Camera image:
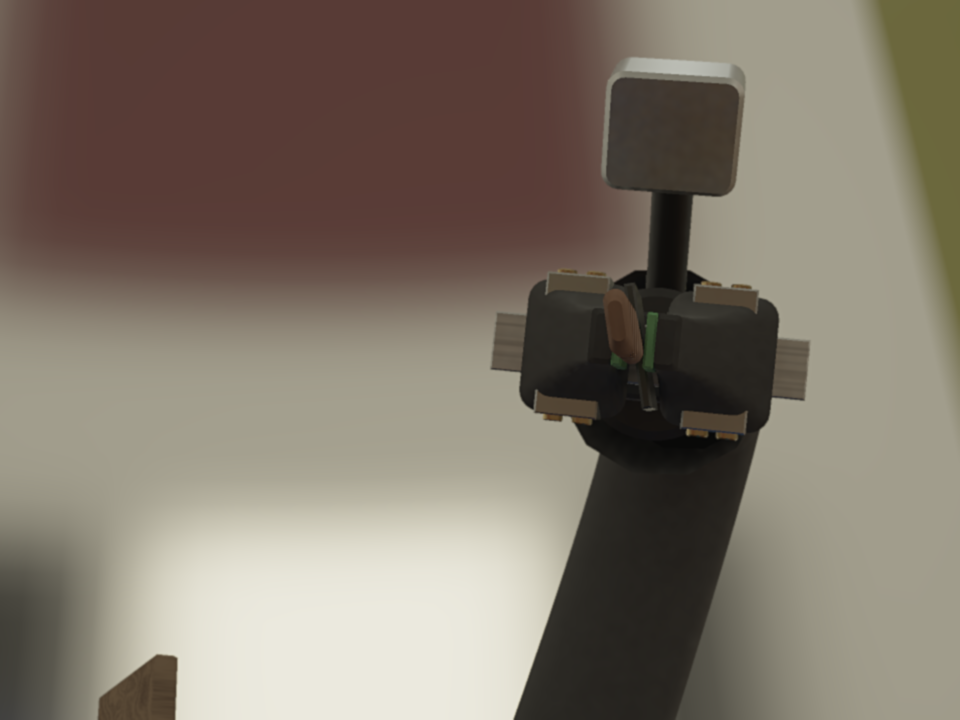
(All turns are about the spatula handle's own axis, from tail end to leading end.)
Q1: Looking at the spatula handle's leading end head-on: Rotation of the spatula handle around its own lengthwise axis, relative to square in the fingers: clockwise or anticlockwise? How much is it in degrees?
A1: 14° anticlockwise
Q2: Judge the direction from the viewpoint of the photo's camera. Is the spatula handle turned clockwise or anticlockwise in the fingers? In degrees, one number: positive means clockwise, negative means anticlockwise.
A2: -14
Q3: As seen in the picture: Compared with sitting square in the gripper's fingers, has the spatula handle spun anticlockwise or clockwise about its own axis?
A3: anticlockwise
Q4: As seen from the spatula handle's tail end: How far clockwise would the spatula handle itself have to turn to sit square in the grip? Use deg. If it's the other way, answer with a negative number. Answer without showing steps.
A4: -14
